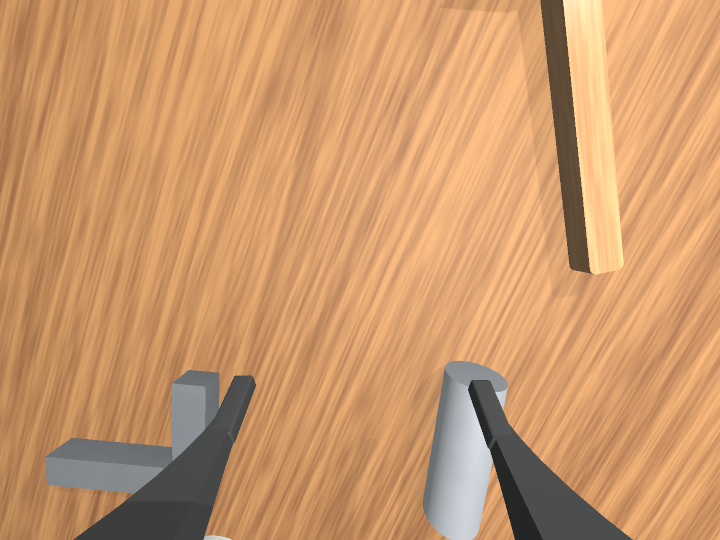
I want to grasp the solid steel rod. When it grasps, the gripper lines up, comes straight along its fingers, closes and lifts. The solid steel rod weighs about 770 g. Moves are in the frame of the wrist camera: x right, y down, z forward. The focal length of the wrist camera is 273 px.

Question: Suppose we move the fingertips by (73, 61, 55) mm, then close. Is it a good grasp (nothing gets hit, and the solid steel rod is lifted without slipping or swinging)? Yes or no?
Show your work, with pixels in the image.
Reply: Open fingertips: (400, 440) and (548, 444)
Their height above the table: 16 mm
Way in: clear.
The fingers overlap it by 23 mm from their tips.
Width at the pads: 36 mm
Once gripped, the pads press on it about 5° from head-on.
Weight: about 770 g
Center of mass: (462, 445)
The pads can hold that.
Answer: Yes

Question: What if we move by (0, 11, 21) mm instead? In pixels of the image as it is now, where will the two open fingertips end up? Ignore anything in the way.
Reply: (270, 384) and (452, 388)

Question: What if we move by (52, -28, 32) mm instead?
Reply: (369, 308) and (539, 310)

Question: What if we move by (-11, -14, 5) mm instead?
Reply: (236, 345) and (441, 349)
